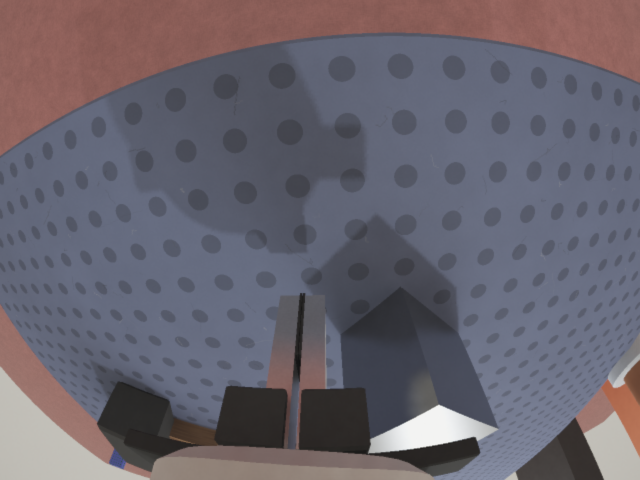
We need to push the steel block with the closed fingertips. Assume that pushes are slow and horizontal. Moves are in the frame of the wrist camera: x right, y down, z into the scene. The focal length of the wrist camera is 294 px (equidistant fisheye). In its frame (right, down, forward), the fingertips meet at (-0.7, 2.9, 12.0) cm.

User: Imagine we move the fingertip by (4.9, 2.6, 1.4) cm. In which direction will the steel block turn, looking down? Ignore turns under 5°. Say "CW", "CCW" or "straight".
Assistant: CW

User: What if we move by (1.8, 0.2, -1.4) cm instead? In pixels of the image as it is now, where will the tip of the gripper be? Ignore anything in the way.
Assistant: (349, 323)

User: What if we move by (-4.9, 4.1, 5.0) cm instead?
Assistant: (231, 350)
